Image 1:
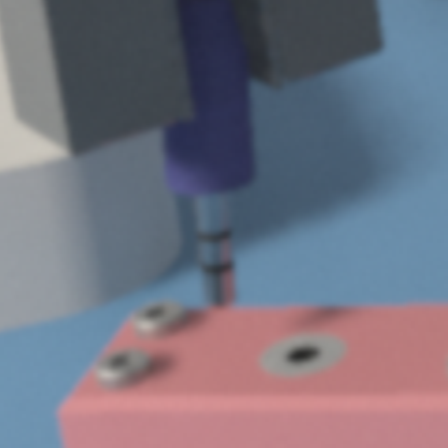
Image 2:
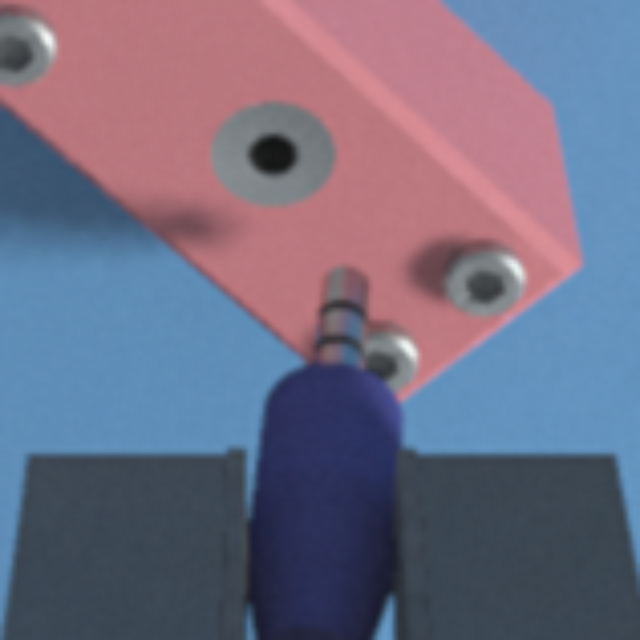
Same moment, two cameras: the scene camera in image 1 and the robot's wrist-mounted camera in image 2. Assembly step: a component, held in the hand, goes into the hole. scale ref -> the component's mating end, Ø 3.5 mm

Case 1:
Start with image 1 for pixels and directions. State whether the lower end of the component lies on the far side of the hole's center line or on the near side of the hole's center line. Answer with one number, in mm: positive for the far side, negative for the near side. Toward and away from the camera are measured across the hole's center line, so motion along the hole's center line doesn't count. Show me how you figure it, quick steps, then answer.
Image 1: tip at (220, 304), hole at (303, 354)
Image 2: tip at (346, 280), hole at (273, 154)
Let g be the gap along the axis, d the offset away from image 1's camera, and s the offset to the right in image 1
s ≈ -7.7 mm
In image 1 it looks 6.7 mm out along the axis: 0.89 g + 0.45 d + 0.01 s = 6.7
In image 2 it looks 8.8 mm out along the axis: 0.58 g + 0.74 d - 0.33 s = 8.8
Solving: g = 5.5 mm, d = 4.1 mm
So: 4.1
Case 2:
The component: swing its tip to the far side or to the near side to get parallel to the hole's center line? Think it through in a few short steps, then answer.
If it were straight, the component would be seen about 65° from end-on
It's seen about 67° from end-on
Its back end leans 67 - 65 = 2° to the far side, so its tip points to the near side
So: far side
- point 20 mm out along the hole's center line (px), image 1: (276, 179)
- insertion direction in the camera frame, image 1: [0.11, 0.96, 0.24]
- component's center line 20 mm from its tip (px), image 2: (327, 485)
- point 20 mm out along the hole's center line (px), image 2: (272, 339)
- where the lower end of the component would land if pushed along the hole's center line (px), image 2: (344, 233)
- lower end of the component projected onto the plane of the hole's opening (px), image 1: (228, 351)
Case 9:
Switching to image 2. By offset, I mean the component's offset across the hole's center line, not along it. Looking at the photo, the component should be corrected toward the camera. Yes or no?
Yes
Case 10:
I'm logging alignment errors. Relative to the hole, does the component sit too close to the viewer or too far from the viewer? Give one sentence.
It sits too far from the viewer.
